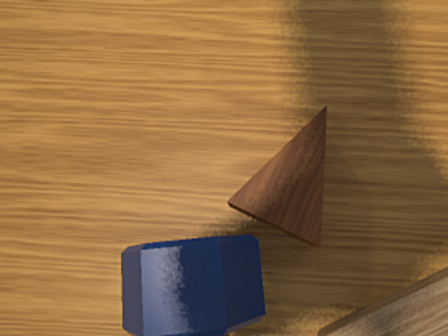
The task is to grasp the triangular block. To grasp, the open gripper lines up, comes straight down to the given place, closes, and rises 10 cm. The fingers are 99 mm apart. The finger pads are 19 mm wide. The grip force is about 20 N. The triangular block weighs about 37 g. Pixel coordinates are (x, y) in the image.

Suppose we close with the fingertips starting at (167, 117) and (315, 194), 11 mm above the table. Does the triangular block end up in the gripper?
No.
